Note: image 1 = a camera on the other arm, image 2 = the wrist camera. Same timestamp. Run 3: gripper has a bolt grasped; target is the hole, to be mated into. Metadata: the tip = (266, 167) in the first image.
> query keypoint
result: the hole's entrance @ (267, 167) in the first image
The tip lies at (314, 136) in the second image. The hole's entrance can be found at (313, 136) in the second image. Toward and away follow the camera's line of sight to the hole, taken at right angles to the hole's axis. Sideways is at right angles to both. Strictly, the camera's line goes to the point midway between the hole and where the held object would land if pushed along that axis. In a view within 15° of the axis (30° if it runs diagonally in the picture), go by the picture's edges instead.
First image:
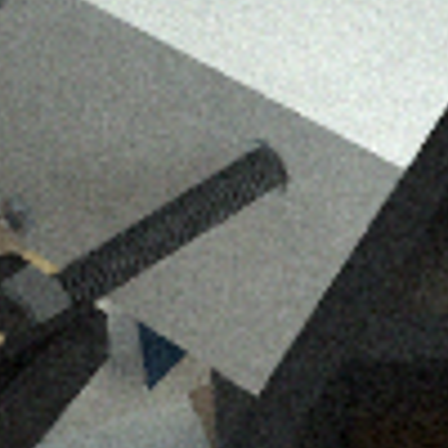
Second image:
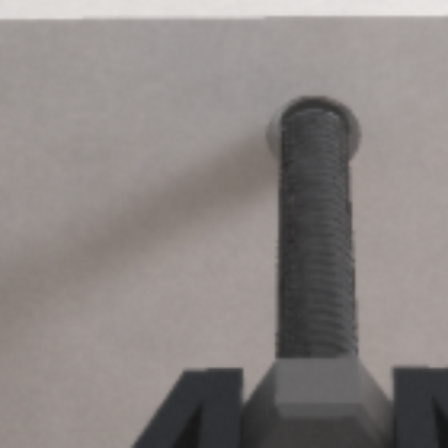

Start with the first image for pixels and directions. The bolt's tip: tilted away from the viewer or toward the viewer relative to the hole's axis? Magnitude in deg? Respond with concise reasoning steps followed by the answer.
Tip at (266, 167)
30 mm back along its center line: (44, 307)
If it were straight, that would be at (44, 307)
The difference has a component of 0.7 px toward the viewer
At about 4.53 px/mm, that's 0.7 / 4.53 = 0.2 mm
Its back end leans asin(0.2 / 30) = 0° that way
Final answer: 0 deg

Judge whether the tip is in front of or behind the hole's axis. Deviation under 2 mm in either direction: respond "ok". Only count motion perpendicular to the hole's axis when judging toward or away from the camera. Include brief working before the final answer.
The first image: tip at (266, 167), hole at (267, 167)
The second image: tip at (314, 136), hole at (313, 136)
Let g be the gap along the axis, d the offset away from the first image's camera, and s the offset downward in the first image
s ≈ -0.1 mm
In the first image it looks 0.1 mm out along the axis: 0.85 g + 0.52 d = 0.1
In the second image it looks 0.0 mm across the axis (right is positive): -0.73 d + 0.69 s = 0.0
Solving: g = 0.2 mm, d = -0.1 mm
Final answer: ok
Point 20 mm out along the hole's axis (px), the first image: (124, 257)
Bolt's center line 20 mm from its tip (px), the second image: (316, 307)
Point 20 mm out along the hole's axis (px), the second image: (314, 308)
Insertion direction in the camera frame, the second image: [-0.01, -0.51, 0.86]
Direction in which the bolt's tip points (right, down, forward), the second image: [-0.01, -0.51, 0.86]
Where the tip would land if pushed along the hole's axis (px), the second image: (314, 134)
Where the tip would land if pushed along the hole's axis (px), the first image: (267, 166)

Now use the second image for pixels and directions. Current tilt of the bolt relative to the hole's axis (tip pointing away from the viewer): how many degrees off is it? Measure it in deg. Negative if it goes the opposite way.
0
